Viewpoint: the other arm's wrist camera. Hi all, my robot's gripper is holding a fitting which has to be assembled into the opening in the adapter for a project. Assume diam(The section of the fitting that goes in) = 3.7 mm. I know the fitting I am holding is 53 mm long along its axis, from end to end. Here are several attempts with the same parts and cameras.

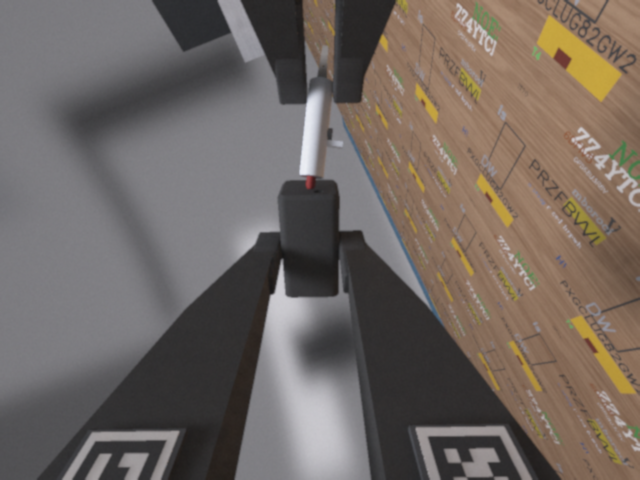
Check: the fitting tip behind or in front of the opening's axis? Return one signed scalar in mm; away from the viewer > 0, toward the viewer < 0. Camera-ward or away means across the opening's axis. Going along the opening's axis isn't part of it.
1.8

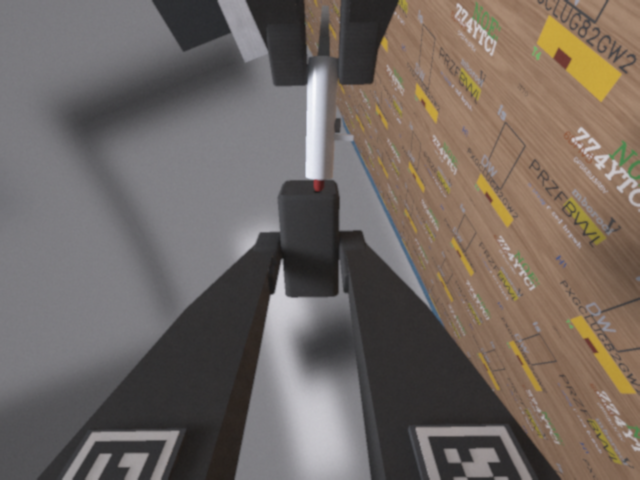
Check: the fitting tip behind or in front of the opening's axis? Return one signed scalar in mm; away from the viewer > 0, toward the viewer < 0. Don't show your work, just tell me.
-9.8
